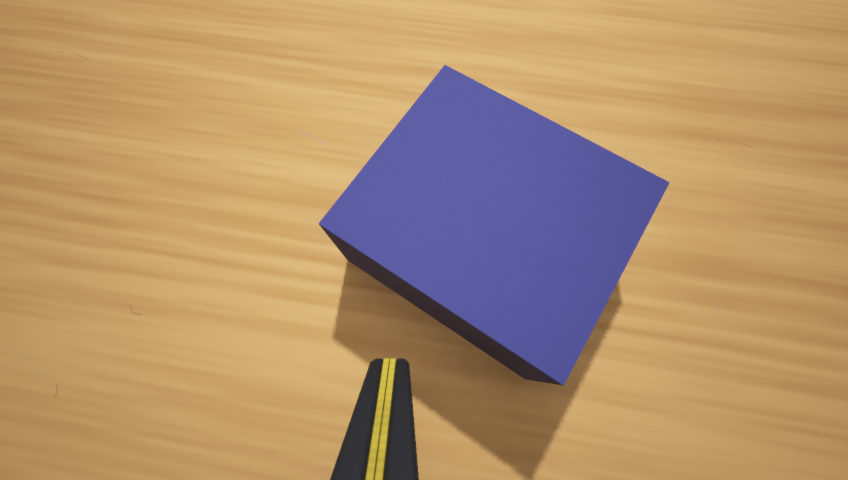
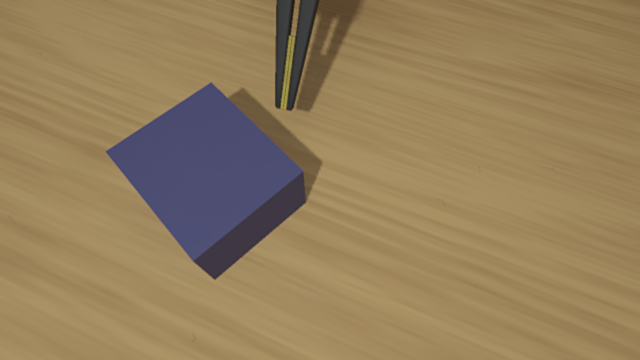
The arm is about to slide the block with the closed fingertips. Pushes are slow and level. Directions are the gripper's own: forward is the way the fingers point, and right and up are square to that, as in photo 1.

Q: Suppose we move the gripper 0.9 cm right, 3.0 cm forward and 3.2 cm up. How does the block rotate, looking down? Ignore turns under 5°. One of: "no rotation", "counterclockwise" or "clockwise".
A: clockwise

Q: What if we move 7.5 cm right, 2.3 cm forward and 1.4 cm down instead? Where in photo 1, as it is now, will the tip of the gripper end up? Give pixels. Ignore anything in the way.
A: (632, 345)

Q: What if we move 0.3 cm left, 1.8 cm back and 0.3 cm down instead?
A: (371, 434)
